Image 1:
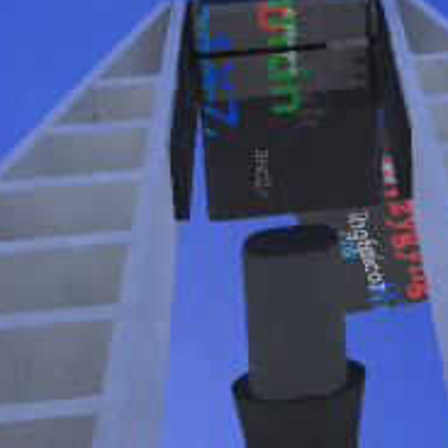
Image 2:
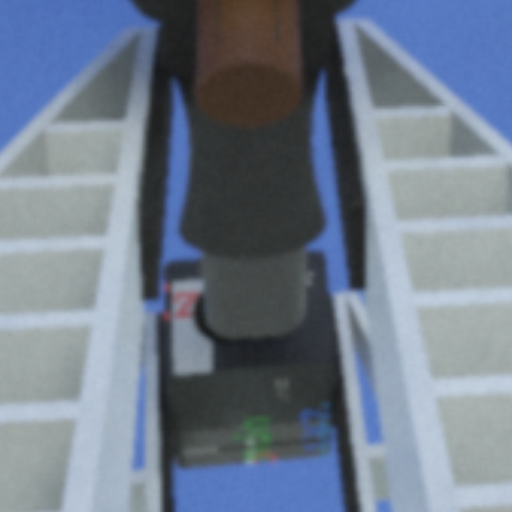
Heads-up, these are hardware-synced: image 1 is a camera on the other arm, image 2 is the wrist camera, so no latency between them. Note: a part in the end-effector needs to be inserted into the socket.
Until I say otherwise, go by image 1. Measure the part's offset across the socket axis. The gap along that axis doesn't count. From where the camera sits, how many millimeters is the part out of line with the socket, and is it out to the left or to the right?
0.8 mm, to the left

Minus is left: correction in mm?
0.8 mm

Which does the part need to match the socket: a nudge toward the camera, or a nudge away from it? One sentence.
It needs a nudge away from the camera.
